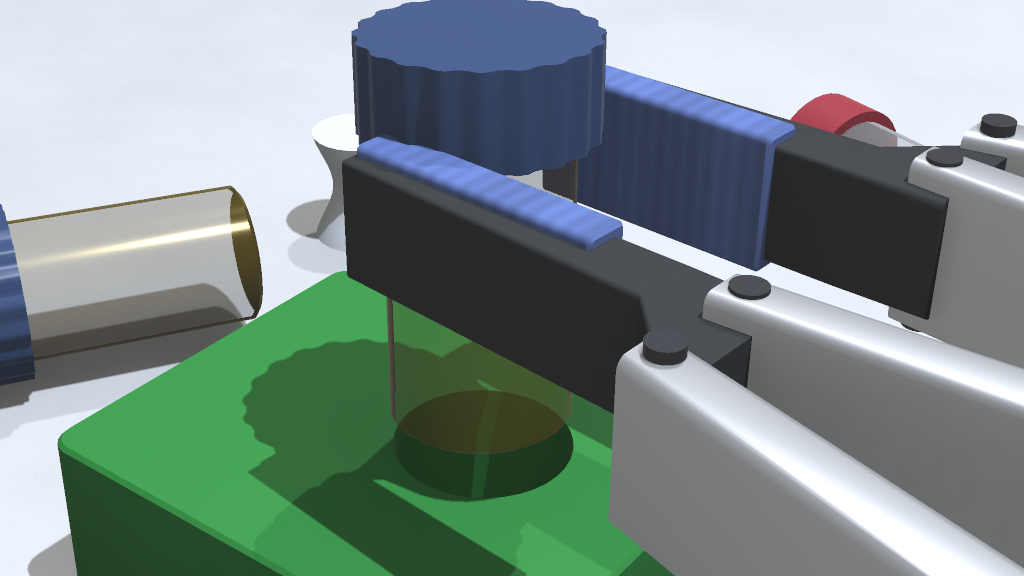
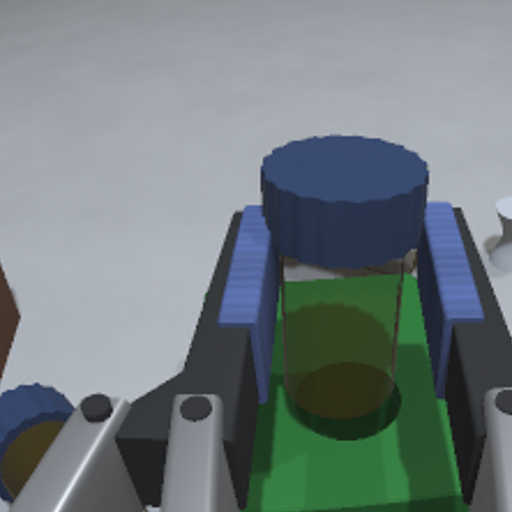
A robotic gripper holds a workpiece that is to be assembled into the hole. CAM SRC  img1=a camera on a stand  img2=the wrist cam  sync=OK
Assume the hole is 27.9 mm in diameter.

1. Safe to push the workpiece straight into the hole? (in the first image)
Not yet. Tilt the workpiece's tail end 4° nearer to the camera, pivoting on its tip. Move the workpiece 2.4 mm further from the camera. Then guide it straight in.
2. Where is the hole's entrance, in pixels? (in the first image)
(483, 441)
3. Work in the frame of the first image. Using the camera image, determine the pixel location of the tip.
(481, 409)
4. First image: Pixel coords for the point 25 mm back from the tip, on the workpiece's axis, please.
(480, 260)
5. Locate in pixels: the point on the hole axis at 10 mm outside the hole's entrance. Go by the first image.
(484, 387)
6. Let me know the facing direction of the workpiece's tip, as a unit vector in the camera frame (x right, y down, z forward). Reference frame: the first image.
[0.00, 0.89, 0.45]
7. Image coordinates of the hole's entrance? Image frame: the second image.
(347, 399)
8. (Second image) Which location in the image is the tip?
(339, 382)
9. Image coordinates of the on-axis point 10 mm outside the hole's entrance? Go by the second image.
(347, 372)
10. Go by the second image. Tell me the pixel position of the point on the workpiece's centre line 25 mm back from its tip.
(341, 301)
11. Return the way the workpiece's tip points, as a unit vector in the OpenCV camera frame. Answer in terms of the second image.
[-0.03, 0.84, 0.55]
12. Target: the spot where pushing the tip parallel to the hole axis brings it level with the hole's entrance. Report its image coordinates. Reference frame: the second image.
(339, 402)
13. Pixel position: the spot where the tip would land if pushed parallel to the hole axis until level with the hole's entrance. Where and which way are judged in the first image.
(480, 450)
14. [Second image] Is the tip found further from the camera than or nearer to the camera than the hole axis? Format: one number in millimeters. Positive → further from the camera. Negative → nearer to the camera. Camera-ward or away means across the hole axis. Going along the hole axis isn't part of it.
-1.3
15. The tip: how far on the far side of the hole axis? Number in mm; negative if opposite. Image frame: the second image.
-1.3
